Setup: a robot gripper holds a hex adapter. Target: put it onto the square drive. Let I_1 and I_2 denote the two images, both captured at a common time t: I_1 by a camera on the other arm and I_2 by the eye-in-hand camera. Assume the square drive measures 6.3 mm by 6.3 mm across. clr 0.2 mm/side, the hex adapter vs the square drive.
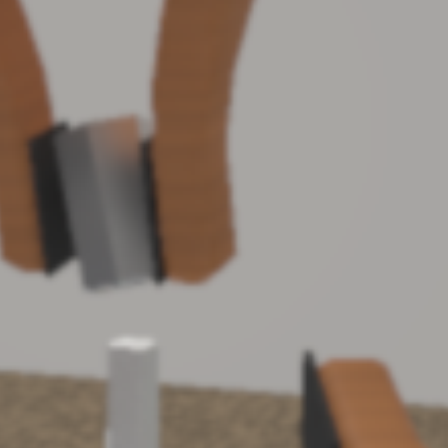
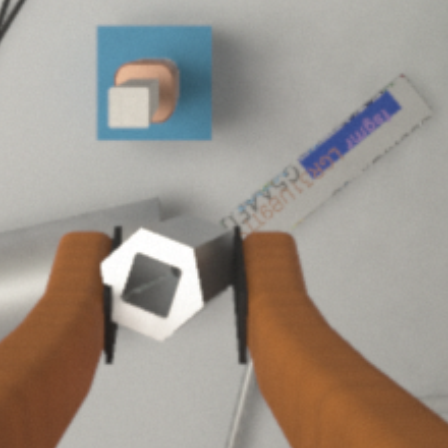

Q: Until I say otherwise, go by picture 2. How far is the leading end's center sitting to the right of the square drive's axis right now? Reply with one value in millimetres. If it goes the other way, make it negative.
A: 10.8
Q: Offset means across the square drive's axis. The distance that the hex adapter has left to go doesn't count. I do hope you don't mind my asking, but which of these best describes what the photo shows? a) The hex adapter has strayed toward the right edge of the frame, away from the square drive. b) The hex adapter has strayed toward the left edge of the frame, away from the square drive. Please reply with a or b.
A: a
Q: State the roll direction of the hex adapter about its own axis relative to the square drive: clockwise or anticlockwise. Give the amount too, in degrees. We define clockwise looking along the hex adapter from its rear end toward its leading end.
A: clockwise, 18.3°
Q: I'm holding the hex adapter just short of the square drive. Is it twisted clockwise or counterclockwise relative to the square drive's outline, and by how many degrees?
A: Clockwise, 18.3 degrees.
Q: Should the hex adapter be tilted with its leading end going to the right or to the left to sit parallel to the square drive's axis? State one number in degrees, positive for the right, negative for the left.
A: -15.0
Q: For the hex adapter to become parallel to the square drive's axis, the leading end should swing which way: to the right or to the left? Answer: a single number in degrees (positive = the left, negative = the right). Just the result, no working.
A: 15.0
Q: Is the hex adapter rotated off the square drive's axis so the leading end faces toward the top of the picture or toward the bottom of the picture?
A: down
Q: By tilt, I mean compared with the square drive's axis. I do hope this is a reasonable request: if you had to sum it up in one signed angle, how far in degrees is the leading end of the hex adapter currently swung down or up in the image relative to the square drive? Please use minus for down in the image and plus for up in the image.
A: -4.0°
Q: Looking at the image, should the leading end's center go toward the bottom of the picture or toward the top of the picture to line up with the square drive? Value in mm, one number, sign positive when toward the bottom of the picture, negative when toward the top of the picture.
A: -21.7
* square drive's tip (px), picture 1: (133, 343)
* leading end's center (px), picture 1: (133, 284)
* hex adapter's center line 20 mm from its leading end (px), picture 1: (105, 144)
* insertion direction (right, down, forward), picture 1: [0.00, 1.00, 0.02]
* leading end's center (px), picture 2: (196, 260)
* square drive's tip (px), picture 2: (128, 107)
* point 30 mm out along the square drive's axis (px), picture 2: (114, 121)
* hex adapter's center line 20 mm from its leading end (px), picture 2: (157, 281)
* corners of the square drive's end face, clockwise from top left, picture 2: (108, 87), (148, 87), (148, 127), (109, 127)
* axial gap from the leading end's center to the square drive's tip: 12.7 mm
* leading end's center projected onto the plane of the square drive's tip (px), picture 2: (196, 243)
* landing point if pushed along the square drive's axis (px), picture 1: (132, 375)
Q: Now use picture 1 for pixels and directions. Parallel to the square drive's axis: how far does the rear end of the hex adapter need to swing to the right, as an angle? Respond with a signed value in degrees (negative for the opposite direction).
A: 11.6
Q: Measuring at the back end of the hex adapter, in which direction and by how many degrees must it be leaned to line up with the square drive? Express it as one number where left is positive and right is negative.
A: -11.6°
